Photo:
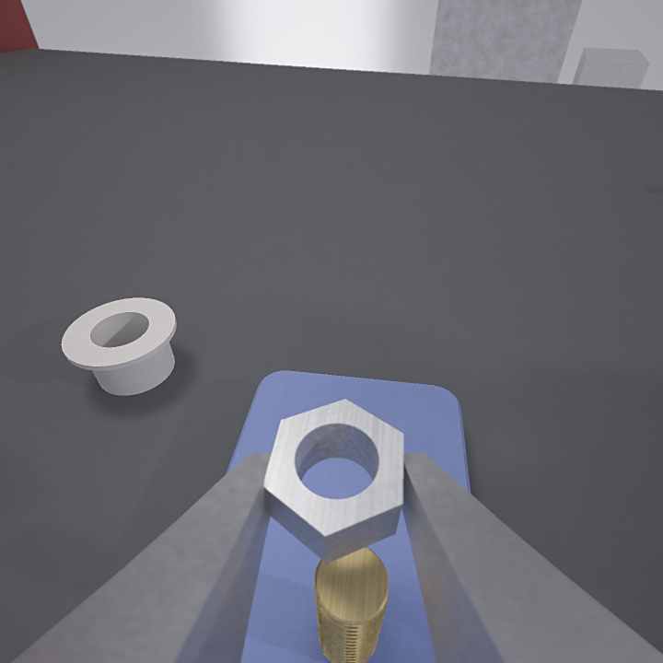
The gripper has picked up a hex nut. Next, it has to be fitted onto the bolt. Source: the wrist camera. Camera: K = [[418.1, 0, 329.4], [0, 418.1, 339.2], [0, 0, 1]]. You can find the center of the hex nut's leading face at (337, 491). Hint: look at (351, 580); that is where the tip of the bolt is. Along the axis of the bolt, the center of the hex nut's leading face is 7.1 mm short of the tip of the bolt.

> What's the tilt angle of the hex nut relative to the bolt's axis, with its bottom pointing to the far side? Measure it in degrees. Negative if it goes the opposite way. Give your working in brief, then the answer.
If it were straight, the hex nut would be seen about 29° from end-on
It's seen about 27° from end-on
Its upper end leans 29 - 27 = 2° to the near side, so its bottom points to the far side
=> 2
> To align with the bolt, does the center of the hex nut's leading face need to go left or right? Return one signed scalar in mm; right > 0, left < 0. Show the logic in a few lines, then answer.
Bottom at (337, 491), bolt at (351, 580)
Gap along the axis ≈ 7.1 mm
Pushed straight on, it lands at (336, 512)
Its miss has a component of 17.6 px left
Scale that way ≈ 6.11 px/mm
Offset = 17.6 / 6.11 = 2.9 mm
=> 2.9
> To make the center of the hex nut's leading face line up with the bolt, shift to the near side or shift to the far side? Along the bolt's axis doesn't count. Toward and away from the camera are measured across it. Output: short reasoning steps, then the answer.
Bottom at (337, 491), bolt at (351, 580)
Gap along the axis ≈ 7.1 mm
Pushed straight on, it lands at (336, 512)
Its miss has a component of 66.4 px to the far side
Scale that way ≈ 6.26 px/mm
Offset = 66.4 / 6.26 = 10.6 mm
=> Near side
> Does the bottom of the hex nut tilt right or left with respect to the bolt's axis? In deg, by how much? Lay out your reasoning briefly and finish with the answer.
Bottom at (337, 491)
10 mm back along its center line: (336, 459)
If it were straight, that would be at (337, 456)
The difference has a component of 0.6 px left
At about 6.83 px/mm, that's 0.6 / 6.83 = 0.1 mm
Its upper end leans asin(0.1 / 10) = 1° that way, so its bottom points right
=> Right, 1°
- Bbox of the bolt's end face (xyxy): [314, 542, 389, 623]
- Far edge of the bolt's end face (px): (352, 542)
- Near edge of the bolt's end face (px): (350, 623)
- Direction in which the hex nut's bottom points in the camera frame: [0.02, 0.73, 0.69]
